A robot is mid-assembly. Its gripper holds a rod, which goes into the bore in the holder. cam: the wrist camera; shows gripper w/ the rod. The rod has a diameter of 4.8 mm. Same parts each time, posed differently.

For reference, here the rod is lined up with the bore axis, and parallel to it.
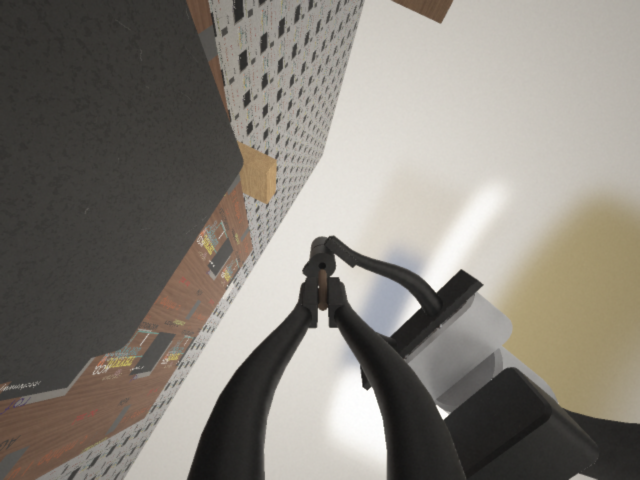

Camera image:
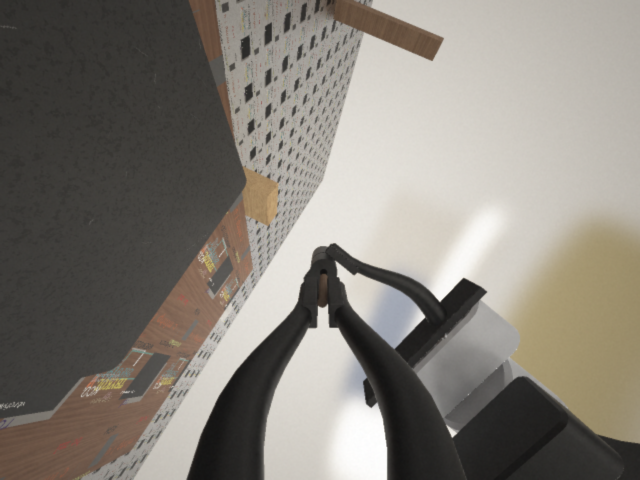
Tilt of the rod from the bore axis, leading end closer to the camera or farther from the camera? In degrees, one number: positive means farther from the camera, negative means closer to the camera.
2
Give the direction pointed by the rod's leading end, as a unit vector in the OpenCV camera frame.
[0.04, -0.16, 0.99]

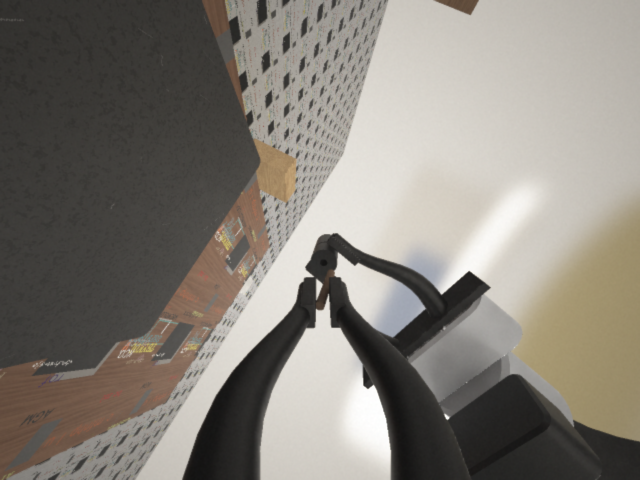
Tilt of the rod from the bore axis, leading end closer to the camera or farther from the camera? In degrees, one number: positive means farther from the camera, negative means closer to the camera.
-1
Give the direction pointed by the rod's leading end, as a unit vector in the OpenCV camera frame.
[0.19, -0.28, 0.94]

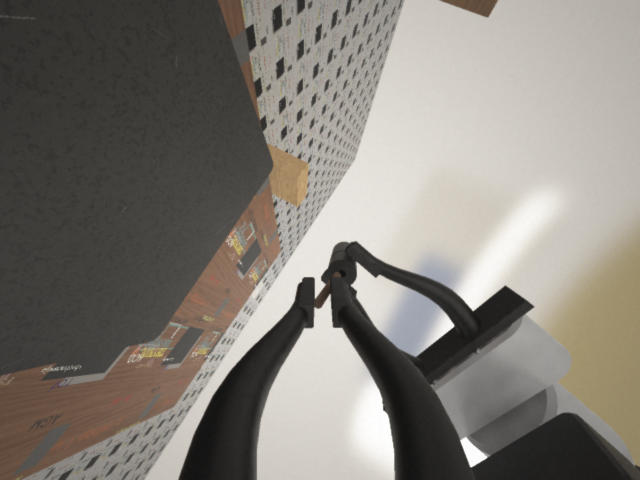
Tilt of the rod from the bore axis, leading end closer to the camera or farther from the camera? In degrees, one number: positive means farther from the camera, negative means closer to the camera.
1
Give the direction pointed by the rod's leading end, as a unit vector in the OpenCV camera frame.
[0.31, -0.22, 0.93]
